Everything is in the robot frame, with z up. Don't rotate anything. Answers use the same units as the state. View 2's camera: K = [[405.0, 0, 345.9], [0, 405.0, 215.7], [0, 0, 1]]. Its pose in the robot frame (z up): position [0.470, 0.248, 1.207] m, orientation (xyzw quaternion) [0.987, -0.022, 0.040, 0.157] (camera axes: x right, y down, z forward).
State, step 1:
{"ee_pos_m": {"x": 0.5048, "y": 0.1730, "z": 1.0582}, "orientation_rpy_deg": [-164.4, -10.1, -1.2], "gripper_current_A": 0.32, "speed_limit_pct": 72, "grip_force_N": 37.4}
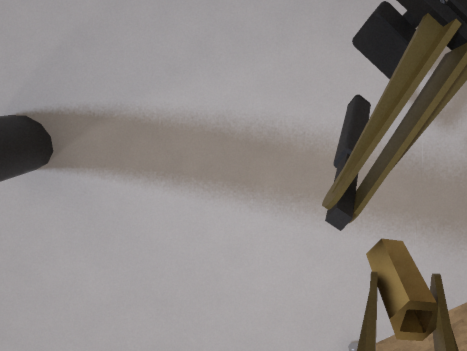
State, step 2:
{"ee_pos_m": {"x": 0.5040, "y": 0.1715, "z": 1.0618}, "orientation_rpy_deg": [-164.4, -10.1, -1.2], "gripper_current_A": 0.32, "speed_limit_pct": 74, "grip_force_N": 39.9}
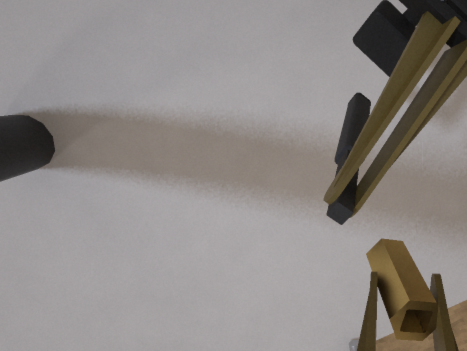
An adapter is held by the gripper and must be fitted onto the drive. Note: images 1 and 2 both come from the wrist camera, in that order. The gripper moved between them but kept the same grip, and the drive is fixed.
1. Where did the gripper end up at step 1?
{"x": 0.5048, "y": 0.1730, "z": 1.0582}
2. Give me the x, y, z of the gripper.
{"x": 0.5040, "y": 0.1715, "z": 1.0618}
